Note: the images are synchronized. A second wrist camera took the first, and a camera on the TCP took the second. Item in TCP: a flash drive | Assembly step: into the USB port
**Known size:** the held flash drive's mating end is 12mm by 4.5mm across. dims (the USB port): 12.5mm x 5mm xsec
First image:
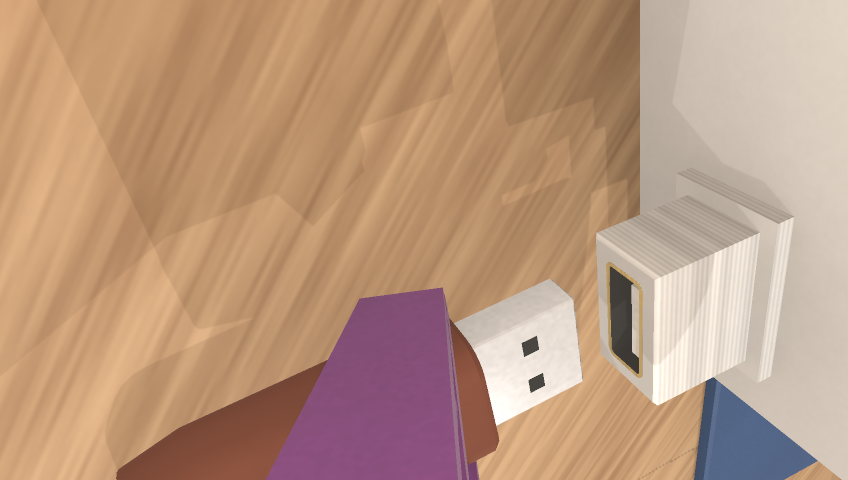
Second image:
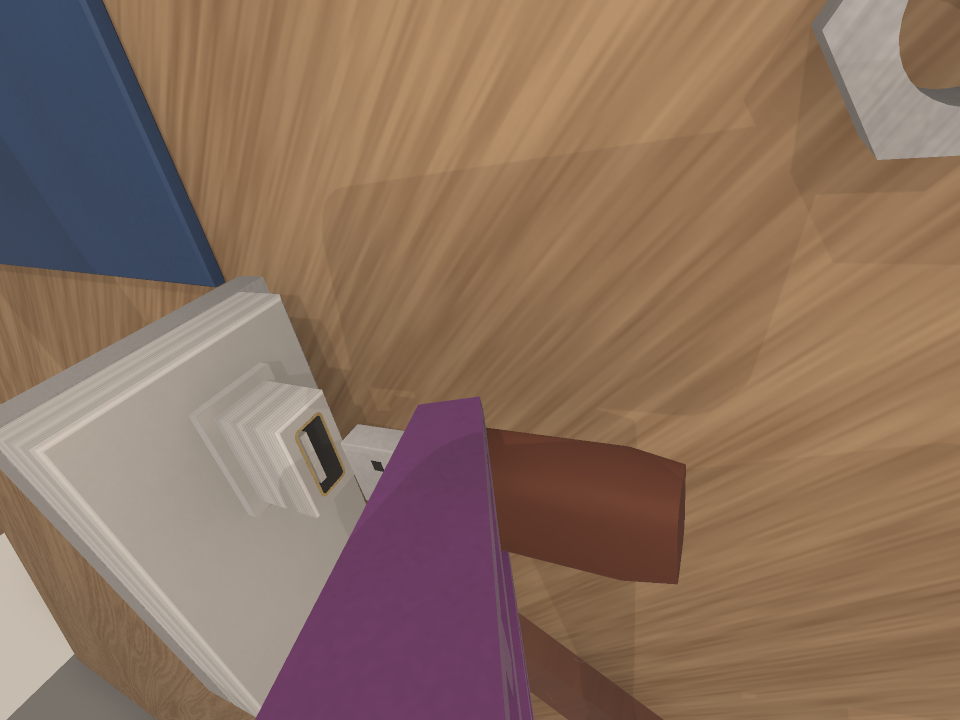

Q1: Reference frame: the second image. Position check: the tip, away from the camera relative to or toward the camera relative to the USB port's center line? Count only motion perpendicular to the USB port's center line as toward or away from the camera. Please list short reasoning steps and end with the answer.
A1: The second image: tip at (361, 462), USB port at (321, 455)
The first image: tip at (567, 330), USB port at (624, 321)
Let g be the gap along the axis, d the offset away from the second image's camera, and s the offset downward in the second image
s ≈ -0.3 mm
In the second image it looks 6.0 mm out along the axis: 0.76 g + 0.65 d = 6.0
In the first image it looks -1.6 mm across the axis (down is positive): -0.99 d + 0.15 s = -1.6
Solving: g = 6.6 mm, d = 1.6 mm
Final answer: Away

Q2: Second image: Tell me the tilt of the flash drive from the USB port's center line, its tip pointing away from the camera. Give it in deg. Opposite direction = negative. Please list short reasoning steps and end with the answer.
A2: If it were straight, the flash drive would be seen about 53° from end-on
It's seen about 52° from end-on
Its rear end leans 53 - 52 = 1° toward the camera, so its tip points away from the camera
Final answer: 1

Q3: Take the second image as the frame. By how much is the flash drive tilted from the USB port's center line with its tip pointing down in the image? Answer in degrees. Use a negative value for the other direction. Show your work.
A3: Tip at (361, 462)
30 mm back along its center line: (549, 498)
If it were straight, that would be at (549, 507)
The difference has a component of 7.8 px up in the image
At about 8.17 px/mm, that's 7.8 / 8.17 = 1.0 mm
Its rear end leans asin(1.0 / 30) = 2° that way, so its tip points down in the image
Final answer: 2
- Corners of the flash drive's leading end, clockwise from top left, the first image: (550, 276), (574, 298), (584, 381), (561, 358)
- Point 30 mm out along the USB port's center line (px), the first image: (373, 438)
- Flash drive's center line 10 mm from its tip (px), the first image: (487, 370)
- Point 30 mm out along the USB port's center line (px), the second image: (497, 497)
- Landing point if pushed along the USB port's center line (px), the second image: (328, 455)
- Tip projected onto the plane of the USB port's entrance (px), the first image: (617, 307)

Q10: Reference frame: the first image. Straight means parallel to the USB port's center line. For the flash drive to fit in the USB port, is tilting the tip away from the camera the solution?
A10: Yes

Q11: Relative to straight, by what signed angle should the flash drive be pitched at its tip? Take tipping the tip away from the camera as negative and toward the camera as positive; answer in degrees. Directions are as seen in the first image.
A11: -2°

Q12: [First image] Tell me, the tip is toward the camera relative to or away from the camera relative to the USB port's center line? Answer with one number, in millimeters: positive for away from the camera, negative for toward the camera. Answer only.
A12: 0.1
